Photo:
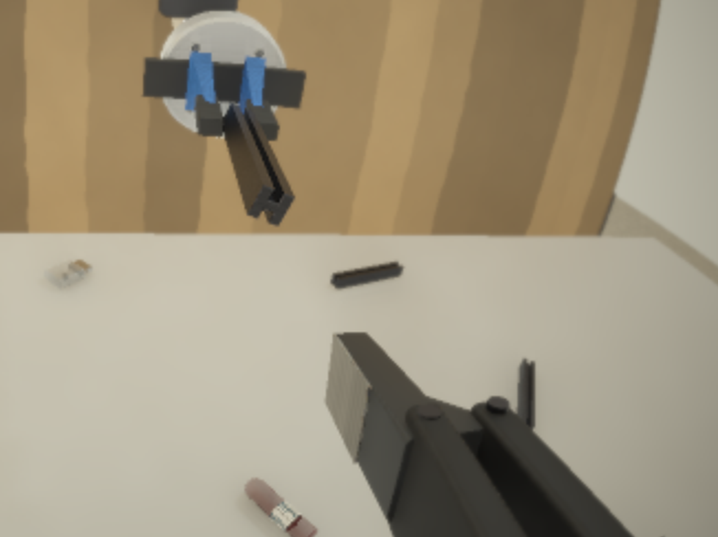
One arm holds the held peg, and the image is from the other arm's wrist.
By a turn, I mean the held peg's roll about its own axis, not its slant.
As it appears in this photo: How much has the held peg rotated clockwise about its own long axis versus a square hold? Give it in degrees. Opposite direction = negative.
19

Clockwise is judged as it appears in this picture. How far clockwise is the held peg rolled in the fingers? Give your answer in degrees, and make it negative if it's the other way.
19

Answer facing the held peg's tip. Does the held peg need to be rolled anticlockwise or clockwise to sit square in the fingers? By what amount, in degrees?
19° anticlockwise

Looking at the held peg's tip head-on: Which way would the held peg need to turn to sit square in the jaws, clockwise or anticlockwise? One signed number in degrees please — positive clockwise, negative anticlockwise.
-19
